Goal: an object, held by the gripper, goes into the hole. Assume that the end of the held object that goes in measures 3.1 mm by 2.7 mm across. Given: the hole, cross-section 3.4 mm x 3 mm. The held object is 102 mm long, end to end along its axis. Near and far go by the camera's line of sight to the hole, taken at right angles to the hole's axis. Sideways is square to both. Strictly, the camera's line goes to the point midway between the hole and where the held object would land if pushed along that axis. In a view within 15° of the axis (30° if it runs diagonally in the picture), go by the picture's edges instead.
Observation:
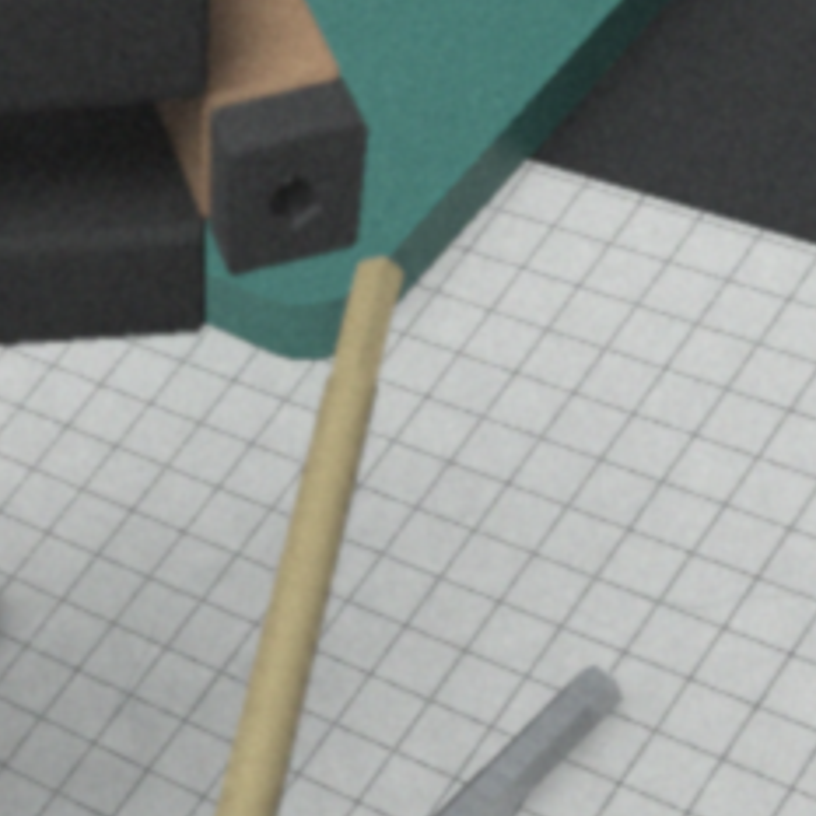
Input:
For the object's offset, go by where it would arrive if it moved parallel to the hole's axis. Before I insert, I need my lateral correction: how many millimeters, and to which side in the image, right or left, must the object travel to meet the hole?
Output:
2.6 mm, left
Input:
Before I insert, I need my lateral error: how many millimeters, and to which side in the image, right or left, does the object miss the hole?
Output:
2.6 mm, right
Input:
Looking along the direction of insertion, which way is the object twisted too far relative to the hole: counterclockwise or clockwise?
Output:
clockwise
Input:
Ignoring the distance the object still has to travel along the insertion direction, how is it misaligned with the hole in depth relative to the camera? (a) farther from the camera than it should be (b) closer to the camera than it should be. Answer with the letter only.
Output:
b
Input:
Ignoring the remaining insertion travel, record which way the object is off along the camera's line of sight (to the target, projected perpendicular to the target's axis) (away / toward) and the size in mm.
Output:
Toward, 1.6 mm
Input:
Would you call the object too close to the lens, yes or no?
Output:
Yes
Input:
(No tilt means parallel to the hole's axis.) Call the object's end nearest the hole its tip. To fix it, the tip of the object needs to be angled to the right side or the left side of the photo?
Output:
It needs to be angled to the left side.
